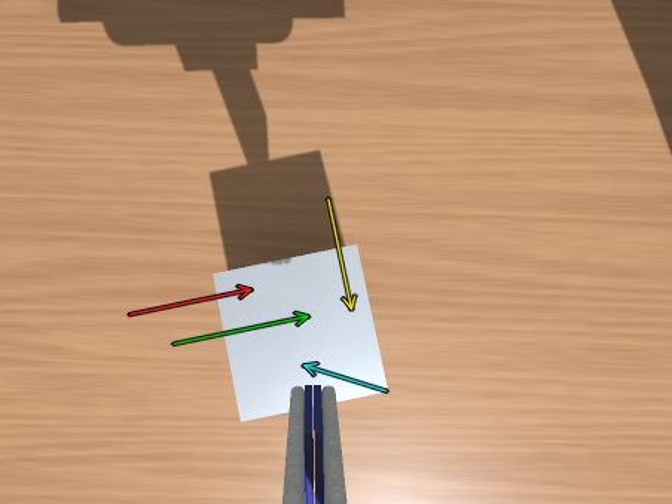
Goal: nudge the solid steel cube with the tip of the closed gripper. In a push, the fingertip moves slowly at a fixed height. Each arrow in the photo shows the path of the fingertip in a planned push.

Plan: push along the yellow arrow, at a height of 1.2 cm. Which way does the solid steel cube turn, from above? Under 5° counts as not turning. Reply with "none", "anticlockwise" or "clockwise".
clockwise

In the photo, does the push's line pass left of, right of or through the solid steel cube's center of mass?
Right of it

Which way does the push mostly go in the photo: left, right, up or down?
down

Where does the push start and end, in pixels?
From (328, 198) to (351, 308)
